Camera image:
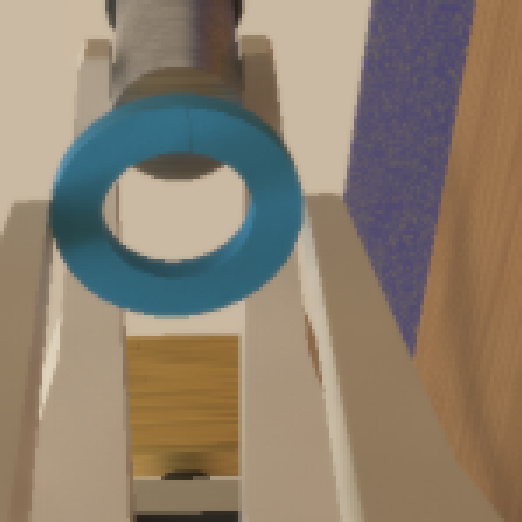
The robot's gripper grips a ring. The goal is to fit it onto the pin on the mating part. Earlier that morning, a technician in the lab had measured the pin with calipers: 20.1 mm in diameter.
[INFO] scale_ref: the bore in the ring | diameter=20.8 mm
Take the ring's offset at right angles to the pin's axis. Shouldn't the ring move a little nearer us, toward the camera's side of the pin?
Yes
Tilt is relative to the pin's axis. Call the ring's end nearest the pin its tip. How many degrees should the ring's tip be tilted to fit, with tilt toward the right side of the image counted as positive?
3°
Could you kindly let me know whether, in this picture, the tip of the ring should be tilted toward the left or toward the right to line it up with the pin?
The tip should be tilted toward the right.
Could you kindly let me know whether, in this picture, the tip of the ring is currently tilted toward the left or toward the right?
The tip is tilted toward the left.
